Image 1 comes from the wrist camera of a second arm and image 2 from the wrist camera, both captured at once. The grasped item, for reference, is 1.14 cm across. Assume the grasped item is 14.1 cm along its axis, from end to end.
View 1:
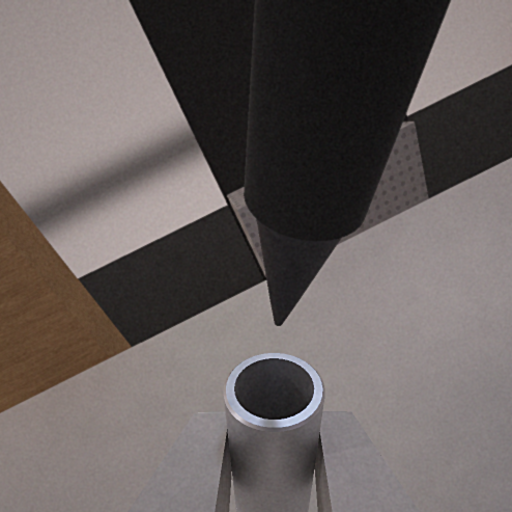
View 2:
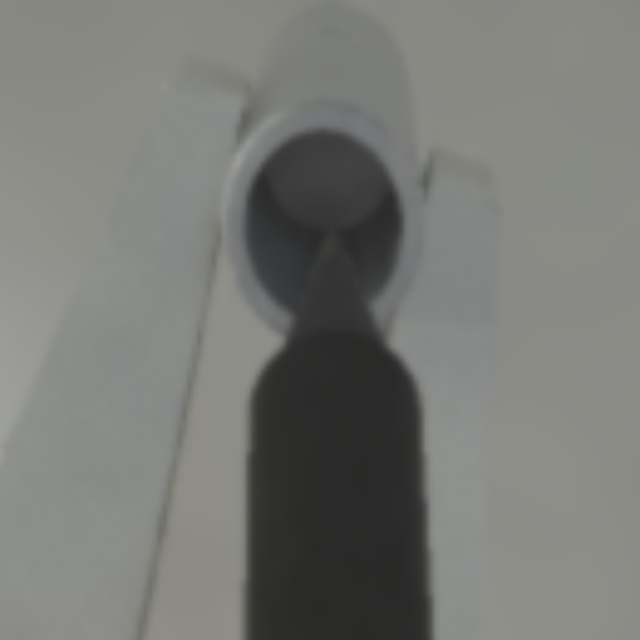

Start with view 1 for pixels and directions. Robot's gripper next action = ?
Swing the grasped item's tail end 6° left and 16° to the far side, pivoting on its leading end. Shift the grasped item 1.6 mm to the near side. Then slide it straight in.
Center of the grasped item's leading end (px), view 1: (278, 322)
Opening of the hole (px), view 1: (274, 386)
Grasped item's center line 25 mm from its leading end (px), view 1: (316, 147)
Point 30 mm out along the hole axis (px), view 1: (277, 185)
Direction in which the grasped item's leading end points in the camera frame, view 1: [-0.12, 0.60, 0.79]
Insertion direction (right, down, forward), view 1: [-0.02, 0.80, 0.60]
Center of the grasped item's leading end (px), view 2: (332, 241)
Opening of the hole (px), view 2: (323, 229)
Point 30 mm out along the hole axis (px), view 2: (315, 336)
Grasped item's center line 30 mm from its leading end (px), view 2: (337, 519)
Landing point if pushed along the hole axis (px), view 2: (334, 207)
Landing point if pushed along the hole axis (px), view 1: (277, 378)
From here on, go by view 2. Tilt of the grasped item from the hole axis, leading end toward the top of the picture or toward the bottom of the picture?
Up
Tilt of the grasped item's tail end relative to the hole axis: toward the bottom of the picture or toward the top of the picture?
Down
